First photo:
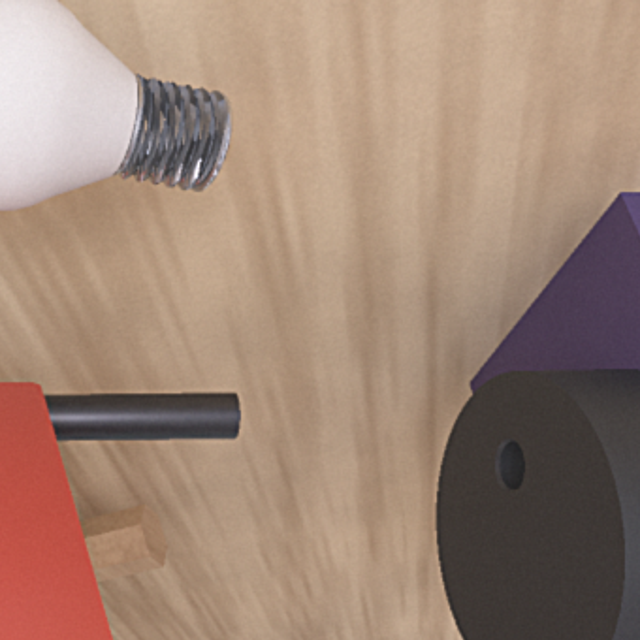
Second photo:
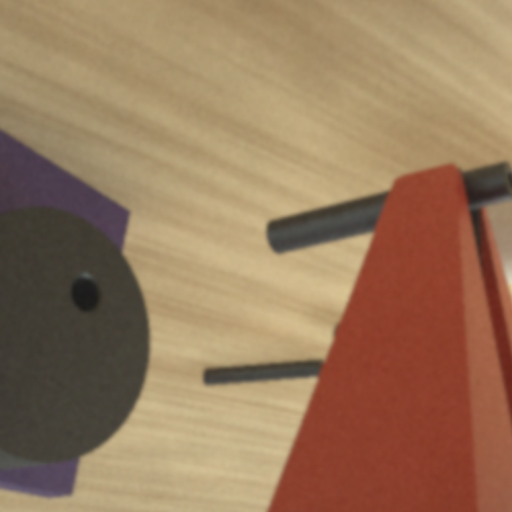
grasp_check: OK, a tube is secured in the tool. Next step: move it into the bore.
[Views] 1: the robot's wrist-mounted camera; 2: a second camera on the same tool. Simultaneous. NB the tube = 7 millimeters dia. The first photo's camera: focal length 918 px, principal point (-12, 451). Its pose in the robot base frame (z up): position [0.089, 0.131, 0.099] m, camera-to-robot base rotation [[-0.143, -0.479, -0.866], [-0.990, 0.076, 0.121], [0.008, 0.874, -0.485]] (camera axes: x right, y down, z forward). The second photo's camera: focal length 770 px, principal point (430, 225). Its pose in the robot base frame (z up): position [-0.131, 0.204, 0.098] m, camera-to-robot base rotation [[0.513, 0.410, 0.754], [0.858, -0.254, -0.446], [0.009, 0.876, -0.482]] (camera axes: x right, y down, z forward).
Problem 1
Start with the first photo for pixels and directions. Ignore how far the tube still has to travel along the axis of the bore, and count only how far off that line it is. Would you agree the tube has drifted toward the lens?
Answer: Yes
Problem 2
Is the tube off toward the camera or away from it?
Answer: toward
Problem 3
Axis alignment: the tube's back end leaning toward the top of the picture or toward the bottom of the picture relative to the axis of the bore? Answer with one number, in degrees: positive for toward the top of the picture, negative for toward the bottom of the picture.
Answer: 0.5
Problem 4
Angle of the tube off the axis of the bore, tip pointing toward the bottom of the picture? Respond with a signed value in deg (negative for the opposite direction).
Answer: 0.5
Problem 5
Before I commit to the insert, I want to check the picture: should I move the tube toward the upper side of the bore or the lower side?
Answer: Move it toward the lower side in the picture.
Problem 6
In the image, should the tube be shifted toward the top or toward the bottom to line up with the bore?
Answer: Toward the bottom
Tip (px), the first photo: (234, 415)
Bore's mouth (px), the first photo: (509, 465)
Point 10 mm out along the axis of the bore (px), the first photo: (442, 466)
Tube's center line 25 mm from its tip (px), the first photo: (67, 417)
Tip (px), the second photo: (276, 236)
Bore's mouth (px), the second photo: (86, 293)
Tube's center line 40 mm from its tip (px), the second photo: (467, 190)
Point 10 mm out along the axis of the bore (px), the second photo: (125, 285)
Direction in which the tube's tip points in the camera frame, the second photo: [-0.91, 0.21, 0.35]
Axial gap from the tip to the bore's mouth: 41.4 mm
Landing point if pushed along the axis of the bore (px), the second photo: (112, 275)
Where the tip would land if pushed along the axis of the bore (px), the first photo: (514, 410)
